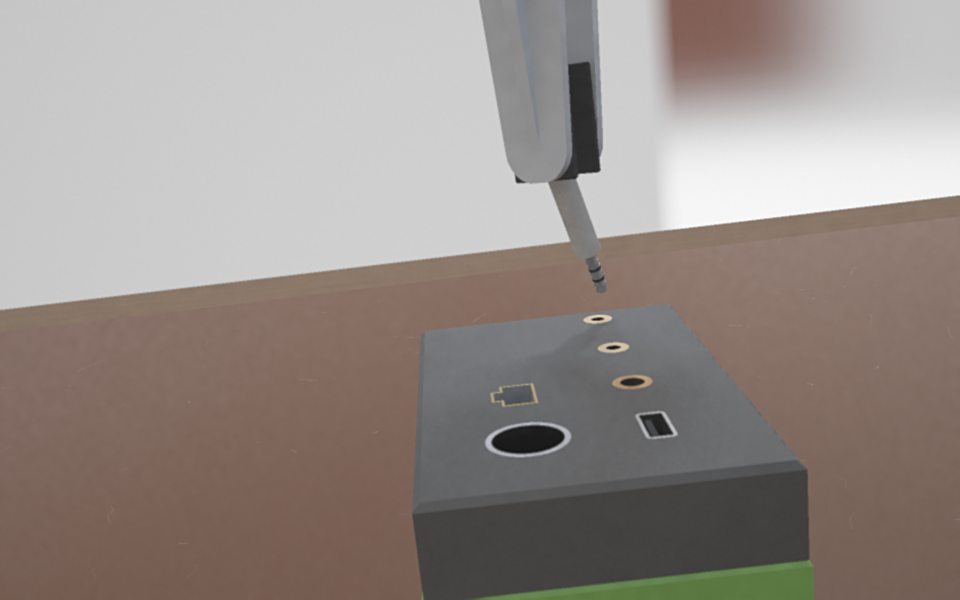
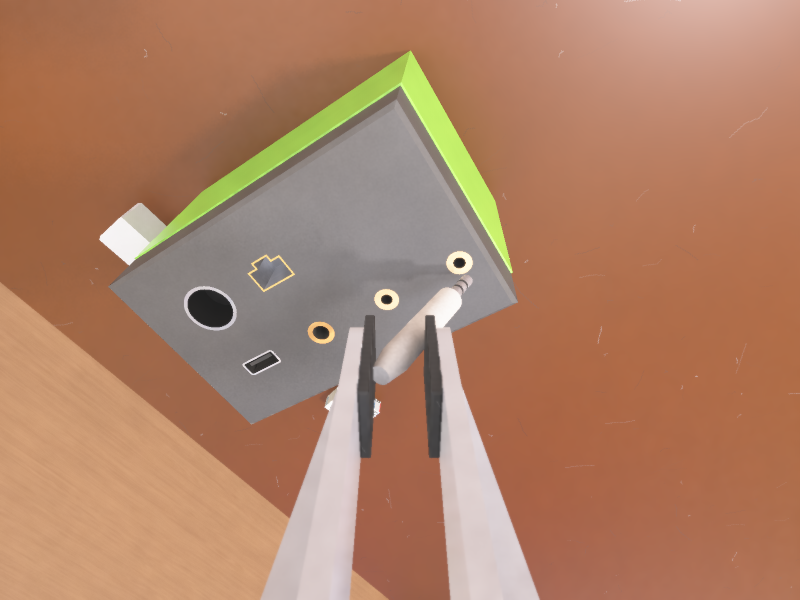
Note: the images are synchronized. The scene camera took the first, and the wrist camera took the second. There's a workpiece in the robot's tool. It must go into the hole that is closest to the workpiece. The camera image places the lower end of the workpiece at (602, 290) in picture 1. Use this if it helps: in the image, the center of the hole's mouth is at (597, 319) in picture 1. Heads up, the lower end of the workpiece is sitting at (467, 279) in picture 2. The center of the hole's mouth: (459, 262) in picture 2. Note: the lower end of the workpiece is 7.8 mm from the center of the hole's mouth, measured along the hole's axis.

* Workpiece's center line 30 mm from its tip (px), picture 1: (570, 202)
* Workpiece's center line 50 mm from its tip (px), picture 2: (386, 368)
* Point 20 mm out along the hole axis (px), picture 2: (462, 297)
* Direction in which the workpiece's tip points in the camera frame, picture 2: [0.46, -0.42, 0.78]
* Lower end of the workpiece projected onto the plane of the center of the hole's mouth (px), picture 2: (466, 266)
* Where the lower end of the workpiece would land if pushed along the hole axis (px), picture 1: (604, 317)
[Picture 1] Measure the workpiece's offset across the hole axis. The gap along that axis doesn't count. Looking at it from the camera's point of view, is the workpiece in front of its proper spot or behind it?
behind
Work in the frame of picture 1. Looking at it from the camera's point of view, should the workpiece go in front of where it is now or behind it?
front
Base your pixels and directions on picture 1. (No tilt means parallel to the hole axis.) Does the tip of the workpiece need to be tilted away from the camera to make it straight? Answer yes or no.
no
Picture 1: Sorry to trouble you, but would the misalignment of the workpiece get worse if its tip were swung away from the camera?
Yes
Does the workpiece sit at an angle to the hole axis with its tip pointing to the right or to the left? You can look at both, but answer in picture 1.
Right
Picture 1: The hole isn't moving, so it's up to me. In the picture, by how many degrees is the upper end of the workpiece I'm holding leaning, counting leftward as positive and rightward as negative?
13°
